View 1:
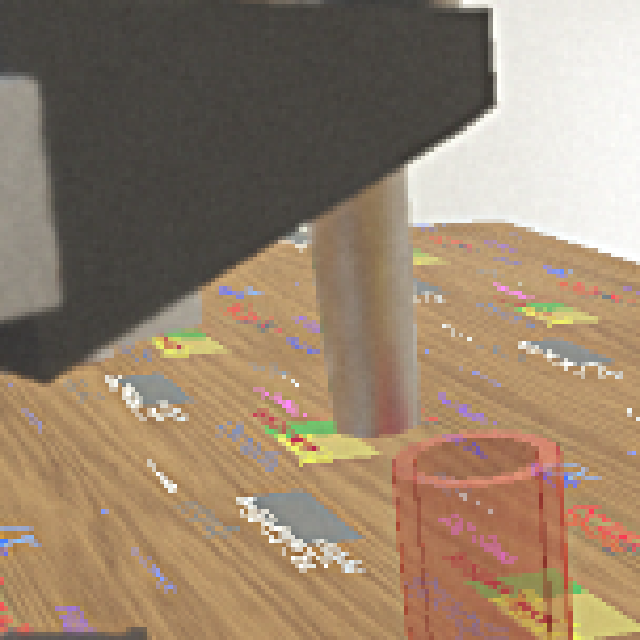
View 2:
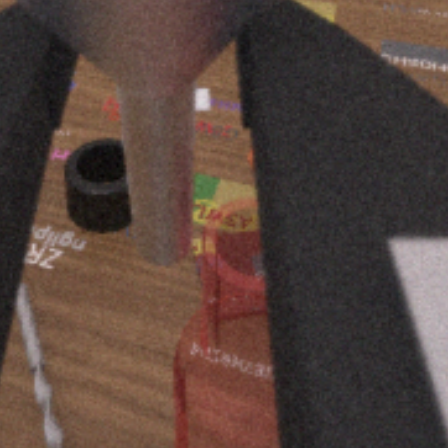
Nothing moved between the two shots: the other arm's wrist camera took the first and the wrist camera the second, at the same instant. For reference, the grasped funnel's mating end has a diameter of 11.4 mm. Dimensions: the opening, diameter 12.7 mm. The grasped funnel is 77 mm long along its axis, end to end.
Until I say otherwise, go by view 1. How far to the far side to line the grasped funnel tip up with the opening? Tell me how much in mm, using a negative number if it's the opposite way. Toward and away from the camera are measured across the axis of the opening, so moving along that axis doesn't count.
-11.0
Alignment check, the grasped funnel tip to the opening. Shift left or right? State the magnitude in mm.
9.7 mm right
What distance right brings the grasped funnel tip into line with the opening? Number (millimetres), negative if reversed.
+9.7
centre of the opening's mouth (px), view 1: [475, 457]
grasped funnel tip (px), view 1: [377, 424]
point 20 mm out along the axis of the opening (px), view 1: [461, 260]
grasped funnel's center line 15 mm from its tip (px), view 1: [364, 284]
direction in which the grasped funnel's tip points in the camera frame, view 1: [0.05, 0.96, 0.27]
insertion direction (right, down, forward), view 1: [0.04, 0.96, 0.28]
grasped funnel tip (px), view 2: [163, 240]
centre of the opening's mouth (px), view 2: [255, 240]
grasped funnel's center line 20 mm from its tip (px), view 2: [159, 144]
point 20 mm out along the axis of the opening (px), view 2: [260, 145]
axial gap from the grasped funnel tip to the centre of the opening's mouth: 0.9 mm
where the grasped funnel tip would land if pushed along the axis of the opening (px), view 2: [164, 243]
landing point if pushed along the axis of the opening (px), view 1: [378, 431]
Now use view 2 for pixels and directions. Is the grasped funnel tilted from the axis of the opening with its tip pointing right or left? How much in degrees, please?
1° right
